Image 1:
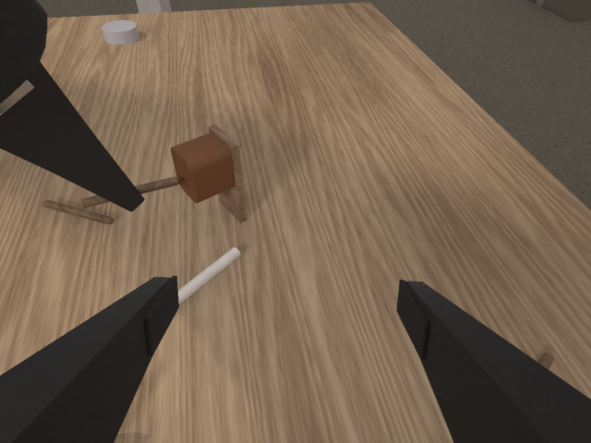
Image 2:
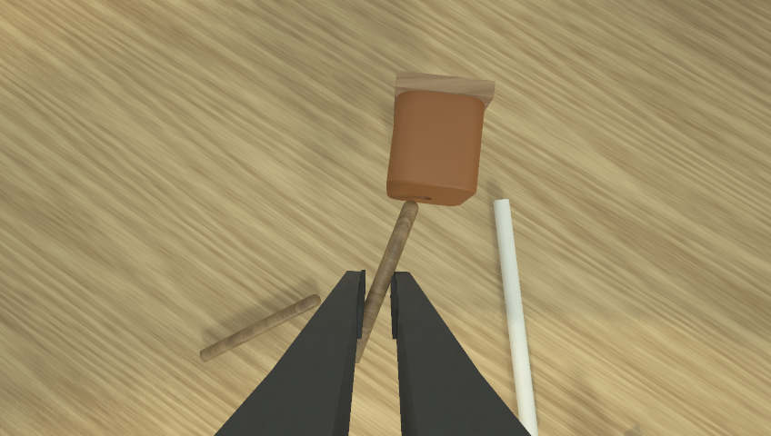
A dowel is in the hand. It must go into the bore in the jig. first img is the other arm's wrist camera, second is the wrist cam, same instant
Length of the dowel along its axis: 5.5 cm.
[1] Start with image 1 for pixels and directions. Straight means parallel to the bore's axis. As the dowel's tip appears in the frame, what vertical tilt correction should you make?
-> Tip tilted up
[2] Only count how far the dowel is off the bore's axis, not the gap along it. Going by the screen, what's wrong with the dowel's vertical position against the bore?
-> It's high
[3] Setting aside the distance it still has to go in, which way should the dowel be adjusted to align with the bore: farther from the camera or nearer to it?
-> Nearer
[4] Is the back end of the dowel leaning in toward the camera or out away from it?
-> away
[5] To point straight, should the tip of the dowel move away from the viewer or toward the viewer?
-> away
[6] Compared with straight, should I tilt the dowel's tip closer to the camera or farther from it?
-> Farther from the camera.
